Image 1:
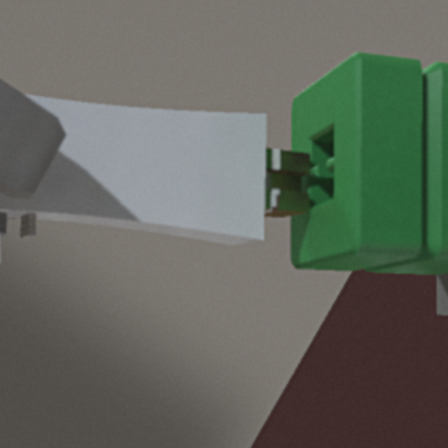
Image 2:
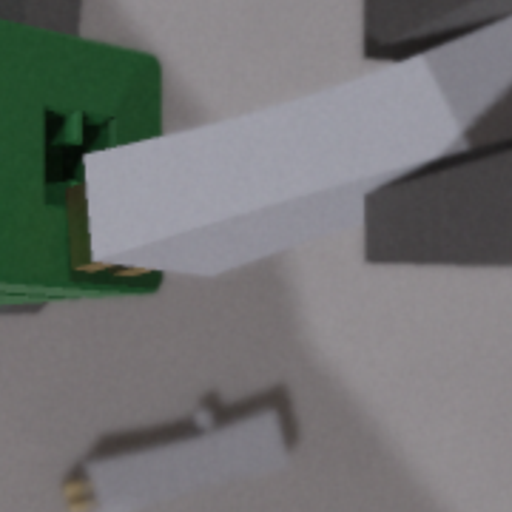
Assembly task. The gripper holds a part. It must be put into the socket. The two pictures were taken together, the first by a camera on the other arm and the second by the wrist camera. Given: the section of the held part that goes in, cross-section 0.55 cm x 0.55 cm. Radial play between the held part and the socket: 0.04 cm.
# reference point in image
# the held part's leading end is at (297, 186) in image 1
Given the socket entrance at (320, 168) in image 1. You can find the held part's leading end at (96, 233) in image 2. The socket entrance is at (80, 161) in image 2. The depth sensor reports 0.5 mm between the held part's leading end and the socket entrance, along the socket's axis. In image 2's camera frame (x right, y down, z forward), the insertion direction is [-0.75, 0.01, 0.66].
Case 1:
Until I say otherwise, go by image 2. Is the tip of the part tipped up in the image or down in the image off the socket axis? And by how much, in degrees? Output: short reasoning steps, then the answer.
Tip at (96, 233)
30 mm back along its center line: (466, 122)
If it were straight, that would be at (472, 194)
The difference has a component of 72.3 px up in the image
At about 17.71 px/mm, that's 72.3 / 17.71 = 4.1 mm
Its tail end leans asin(4.1 / 30) = 8° that way, so its tip points down in the image
=> 8 degrees down
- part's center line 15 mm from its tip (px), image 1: (146, 170)
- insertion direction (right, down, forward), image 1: [0.94, 0.01, 0.35]
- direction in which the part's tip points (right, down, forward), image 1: [0.88, 0.02, 0.48]
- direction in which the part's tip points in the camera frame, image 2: [-0.74, 0.15, 0.66]
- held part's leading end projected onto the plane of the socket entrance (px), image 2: (90, 234)
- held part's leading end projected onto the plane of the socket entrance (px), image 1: (302, 186)
